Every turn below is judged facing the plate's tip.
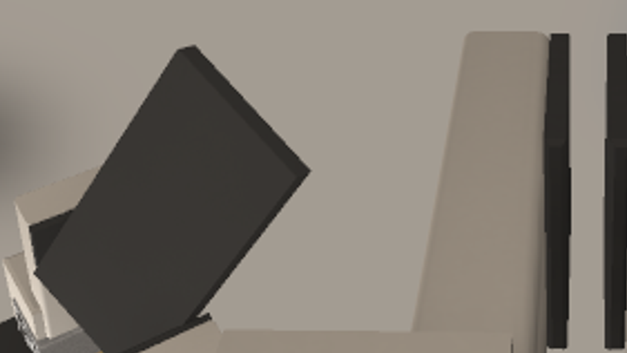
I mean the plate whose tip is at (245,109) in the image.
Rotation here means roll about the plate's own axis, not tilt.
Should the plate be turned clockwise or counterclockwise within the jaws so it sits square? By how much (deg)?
clockwise, 15°
